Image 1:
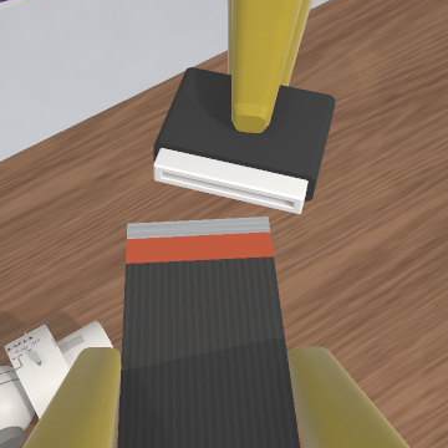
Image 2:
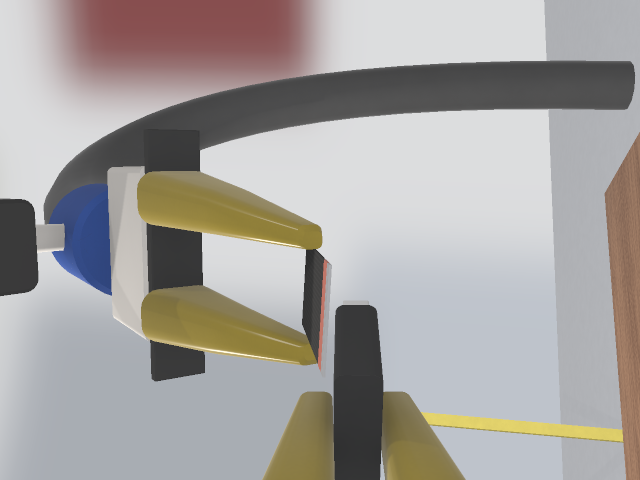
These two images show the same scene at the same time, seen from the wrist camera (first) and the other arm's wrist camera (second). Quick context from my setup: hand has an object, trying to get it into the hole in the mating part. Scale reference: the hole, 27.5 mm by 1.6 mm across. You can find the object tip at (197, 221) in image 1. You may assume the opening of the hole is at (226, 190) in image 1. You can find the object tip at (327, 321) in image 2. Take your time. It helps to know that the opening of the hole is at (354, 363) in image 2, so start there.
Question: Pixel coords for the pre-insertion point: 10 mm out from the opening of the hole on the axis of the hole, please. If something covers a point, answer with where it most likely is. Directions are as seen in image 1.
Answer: (213, 228)
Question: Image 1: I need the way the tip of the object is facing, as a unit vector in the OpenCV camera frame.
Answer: [0.01, -0.64, 0.77]
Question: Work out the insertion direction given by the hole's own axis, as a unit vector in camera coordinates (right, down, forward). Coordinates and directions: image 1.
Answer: [0.31, -0.71, 0.63]
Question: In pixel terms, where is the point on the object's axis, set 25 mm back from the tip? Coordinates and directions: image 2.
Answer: (315, 301)
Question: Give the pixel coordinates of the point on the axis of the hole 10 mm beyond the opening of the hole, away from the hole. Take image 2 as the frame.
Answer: (354, 338)
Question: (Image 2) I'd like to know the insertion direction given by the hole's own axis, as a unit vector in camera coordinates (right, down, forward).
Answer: [-0.03, 0.39, -0.92]
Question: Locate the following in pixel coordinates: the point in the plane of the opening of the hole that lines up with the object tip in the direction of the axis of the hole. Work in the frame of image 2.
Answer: (325, 354)
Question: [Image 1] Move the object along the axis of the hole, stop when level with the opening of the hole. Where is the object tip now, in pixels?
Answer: (216, 167)
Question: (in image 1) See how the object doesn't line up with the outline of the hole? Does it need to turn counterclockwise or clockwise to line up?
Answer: clockwise
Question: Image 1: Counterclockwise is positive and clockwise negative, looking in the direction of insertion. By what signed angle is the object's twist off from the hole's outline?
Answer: +4.4°
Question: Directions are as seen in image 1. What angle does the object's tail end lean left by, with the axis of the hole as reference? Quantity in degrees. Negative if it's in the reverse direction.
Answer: -15.6
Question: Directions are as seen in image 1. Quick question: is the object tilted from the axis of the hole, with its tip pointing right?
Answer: No
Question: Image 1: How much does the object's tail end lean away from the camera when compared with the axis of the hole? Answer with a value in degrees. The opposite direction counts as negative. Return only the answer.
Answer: -11.9
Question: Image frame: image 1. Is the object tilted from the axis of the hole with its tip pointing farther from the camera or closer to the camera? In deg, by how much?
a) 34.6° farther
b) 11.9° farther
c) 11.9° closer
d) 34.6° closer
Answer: b
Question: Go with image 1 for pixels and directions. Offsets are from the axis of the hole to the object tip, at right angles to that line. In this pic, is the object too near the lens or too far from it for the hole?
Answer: Too near
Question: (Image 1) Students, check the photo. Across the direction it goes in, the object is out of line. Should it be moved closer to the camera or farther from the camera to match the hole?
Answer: Farther
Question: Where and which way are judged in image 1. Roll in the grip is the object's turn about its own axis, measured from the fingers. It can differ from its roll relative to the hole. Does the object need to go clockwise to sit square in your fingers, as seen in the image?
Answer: Yes
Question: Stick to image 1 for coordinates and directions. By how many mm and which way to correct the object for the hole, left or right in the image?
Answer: 3.3 mm right
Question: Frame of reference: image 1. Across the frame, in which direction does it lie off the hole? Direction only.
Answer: left
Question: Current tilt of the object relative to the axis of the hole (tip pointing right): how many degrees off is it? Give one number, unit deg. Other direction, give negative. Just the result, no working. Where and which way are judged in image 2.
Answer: 8.5
